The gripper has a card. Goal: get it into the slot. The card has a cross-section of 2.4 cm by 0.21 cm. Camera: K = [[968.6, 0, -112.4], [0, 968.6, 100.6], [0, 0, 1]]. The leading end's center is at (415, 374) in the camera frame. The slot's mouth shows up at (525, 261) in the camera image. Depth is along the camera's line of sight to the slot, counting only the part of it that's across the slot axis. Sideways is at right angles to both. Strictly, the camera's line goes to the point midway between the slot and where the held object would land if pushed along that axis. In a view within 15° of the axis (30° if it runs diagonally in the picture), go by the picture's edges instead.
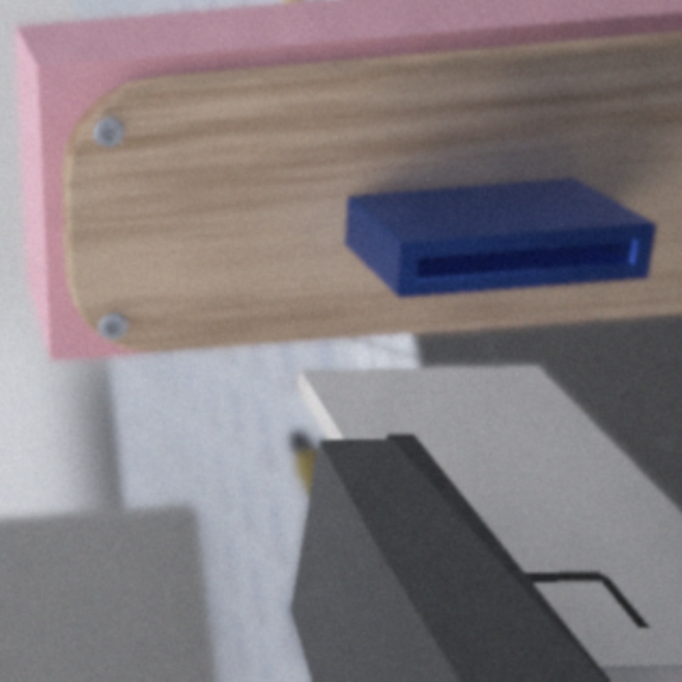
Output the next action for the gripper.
Swing the card's rear end 4 degrees toward the top of the picture and 5 degrees nearer to the camera, pivoting on its leading end. Turn it 5 degrees anticlockwise, as seen from its rear end. Shift the card 17 mm toward the top of the picture and 14 mm further from the camera. Then guide it straight in.

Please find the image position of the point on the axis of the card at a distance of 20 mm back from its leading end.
(544, 537)

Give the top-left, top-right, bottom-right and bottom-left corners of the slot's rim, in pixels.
(419, 258), (635, 241), (631, 263), (417, 280)

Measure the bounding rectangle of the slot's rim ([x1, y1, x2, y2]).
[417, 241, 635, 280]

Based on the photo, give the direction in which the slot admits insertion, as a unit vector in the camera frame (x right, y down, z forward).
[0.00, -0.30, 0.95]

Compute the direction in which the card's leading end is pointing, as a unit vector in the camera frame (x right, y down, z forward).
[-0.03, -0.40, 0.91]

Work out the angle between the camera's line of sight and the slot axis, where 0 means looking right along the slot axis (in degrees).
42

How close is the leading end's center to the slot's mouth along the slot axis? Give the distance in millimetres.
18 mm

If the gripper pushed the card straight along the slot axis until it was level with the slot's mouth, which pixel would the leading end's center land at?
(337, 288)
